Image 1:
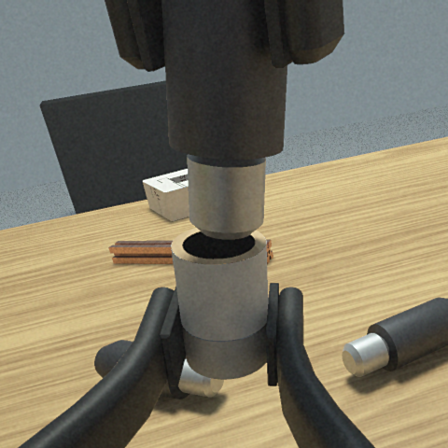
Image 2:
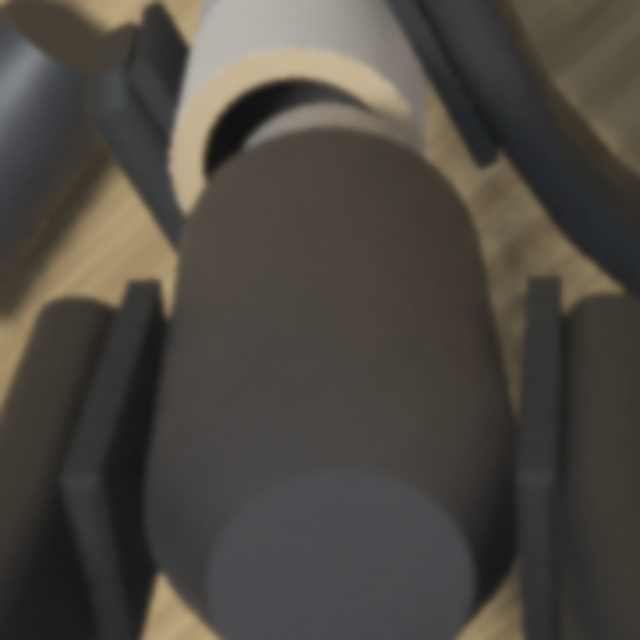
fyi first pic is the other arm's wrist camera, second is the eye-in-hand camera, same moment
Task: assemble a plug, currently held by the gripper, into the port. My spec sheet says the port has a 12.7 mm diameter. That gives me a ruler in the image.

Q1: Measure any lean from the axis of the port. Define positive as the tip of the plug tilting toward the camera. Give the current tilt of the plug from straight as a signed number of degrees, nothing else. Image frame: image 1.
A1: 3

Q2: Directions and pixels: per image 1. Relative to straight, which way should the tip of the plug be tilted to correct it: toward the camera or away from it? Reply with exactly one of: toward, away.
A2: away

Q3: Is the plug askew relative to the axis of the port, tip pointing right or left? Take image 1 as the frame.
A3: left

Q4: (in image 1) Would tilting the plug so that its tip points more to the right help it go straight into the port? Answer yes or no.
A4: yes

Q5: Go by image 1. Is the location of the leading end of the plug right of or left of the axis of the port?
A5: right

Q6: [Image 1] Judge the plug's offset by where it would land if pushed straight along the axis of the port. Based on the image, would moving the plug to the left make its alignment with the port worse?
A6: No

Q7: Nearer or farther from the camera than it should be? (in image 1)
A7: nearer
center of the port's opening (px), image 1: (219, 243)
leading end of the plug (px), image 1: (226, 229)
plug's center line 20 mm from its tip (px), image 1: (226, 104)
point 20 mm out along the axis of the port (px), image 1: (208, 123)
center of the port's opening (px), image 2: (300, 168)
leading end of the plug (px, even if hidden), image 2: (329, 189)
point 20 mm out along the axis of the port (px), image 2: (288, 312)
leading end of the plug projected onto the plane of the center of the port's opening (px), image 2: (330, 170)
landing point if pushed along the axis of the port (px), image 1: (228, 245)

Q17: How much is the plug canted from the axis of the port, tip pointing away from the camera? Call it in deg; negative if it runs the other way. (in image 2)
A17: 5

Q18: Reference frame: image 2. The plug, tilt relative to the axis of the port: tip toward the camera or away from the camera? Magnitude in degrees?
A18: away, 5°
